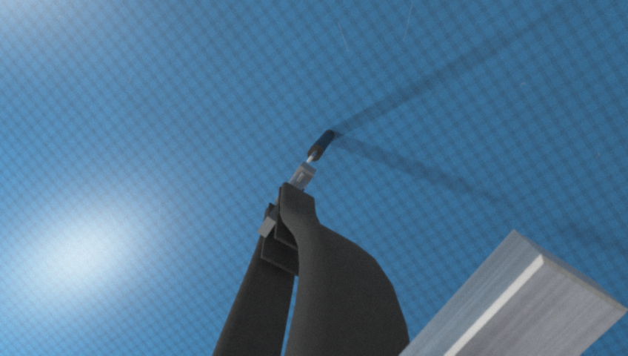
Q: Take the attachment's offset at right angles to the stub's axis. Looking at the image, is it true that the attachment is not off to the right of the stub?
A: No
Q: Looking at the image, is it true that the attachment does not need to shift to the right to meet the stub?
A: Yes
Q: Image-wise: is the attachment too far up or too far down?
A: Too far down
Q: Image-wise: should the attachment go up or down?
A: Up
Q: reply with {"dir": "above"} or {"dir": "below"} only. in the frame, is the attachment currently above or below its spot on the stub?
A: {"dir": "below"}
